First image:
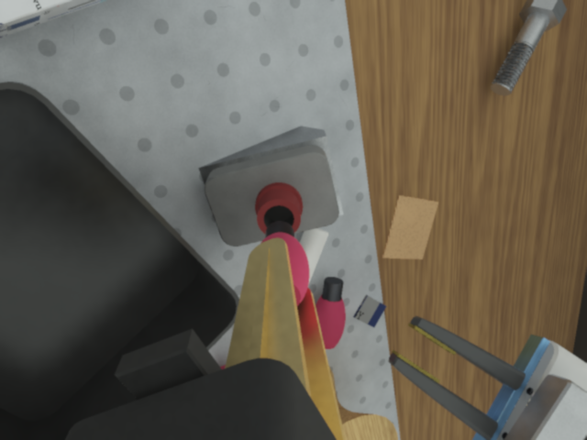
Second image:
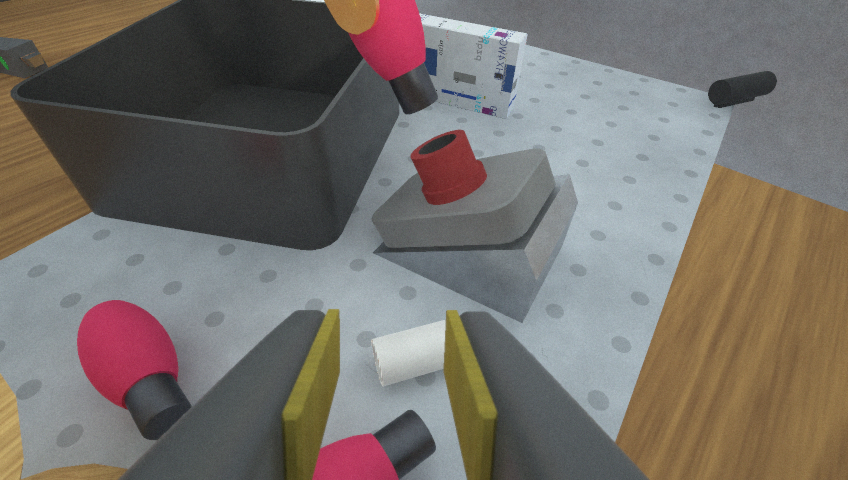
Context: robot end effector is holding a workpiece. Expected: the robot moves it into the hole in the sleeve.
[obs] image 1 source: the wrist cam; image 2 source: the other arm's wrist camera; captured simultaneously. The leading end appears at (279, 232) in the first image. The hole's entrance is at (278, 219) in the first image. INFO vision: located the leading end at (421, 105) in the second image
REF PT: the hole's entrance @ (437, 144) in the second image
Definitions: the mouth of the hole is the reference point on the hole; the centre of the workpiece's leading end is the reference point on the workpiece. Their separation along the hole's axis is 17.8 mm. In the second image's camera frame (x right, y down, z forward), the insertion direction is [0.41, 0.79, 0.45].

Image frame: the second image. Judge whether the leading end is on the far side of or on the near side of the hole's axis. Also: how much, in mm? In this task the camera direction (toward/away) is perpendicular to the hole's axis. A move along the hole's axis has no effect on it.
0.3 mm to the near side
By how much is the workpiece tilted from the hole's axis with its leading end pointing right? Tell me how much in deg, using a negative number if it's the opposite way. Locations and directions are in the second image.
1
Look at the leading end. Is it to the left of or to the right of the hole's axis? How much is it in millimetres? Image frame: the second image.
0.5 mm right
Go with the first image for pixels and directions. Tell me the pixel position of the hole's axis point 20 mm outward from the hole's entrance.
(278, 235)
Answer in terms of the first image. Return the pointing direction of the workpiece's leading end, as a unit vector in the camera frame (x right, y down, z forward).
[-0.04, -0.46, 0.89]
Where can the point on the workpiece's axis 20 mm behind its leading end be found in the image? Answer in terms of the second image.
(400, 59)
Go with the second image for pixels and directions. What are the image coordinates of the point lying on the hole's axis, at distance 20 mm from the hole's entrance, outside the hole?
(418, 101)
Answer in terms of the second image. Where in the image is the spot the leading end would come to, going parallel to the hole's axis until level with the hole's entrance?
(438, 143)
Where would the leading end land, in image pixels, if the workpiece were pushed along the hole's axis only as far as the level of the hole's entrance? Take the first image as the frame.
(279, 219)
